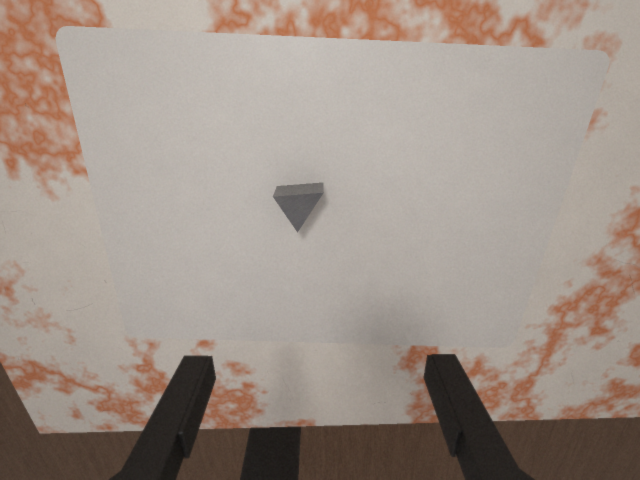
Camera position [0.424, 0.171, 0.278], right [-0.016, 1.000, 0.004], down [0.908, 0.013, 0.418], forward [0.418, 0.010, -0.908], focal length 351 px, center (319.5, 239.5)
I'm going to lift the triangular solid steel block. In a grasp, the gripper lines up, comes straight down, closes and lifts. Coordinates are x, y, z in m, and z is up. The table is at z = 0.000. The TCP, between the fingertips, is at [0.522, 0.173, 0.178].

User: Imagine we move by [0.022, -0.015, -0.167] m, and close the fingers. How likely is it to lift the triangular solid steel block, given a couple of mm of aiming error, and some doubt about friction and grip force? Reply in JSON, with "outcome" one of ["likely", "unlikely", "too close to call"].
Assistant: {"outcome": "unlikely"}
